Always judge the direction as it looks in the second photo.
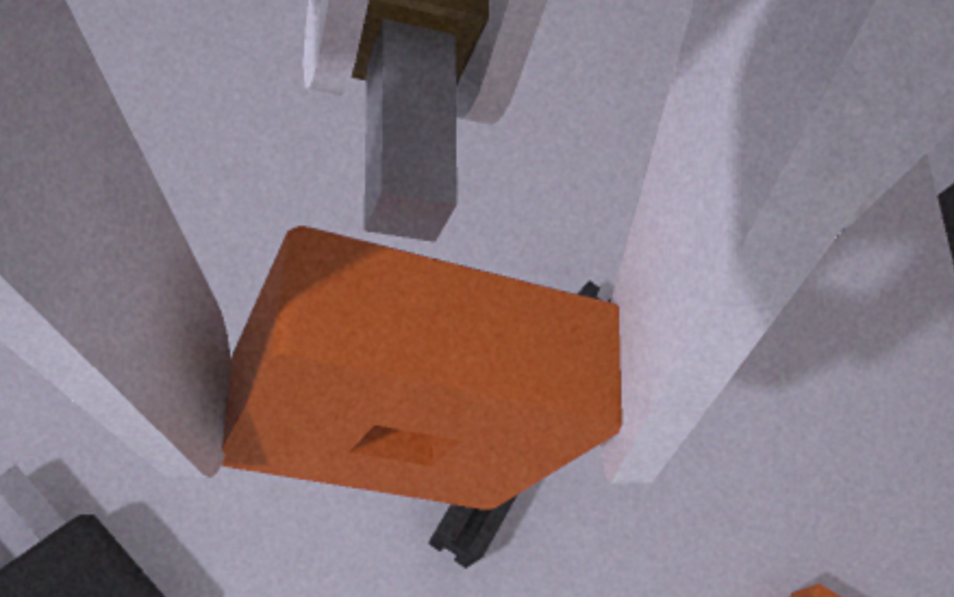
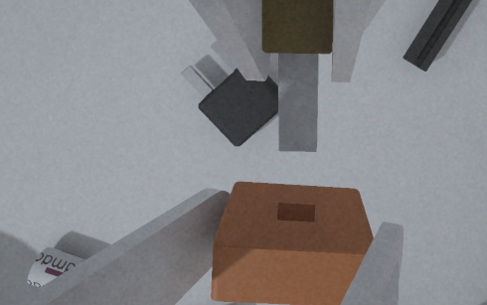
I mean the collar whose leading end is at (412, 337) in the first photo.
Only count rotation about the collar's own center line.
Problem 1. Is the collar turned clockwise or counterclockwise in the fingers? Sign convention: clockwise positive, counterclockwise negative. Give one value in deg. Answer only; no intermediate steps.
-22
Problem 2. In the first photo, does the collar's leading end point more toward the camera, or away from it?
Away
